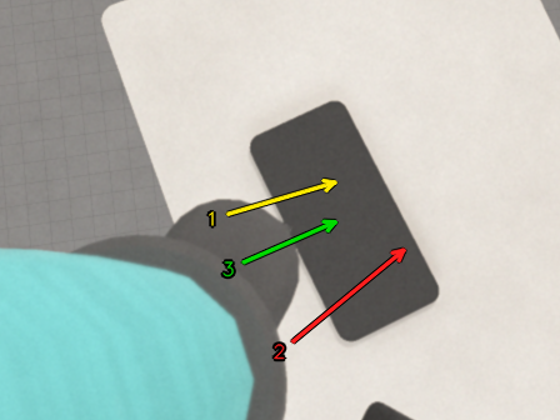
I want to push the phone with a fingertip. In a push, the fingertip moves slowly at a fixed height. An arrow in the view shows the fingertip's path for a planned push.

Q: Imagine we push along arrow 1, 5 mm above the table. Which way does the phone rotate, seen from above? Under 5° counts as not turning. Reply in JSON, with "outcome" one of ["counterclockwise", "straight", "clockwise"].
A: {"outcome": "clockwise"}
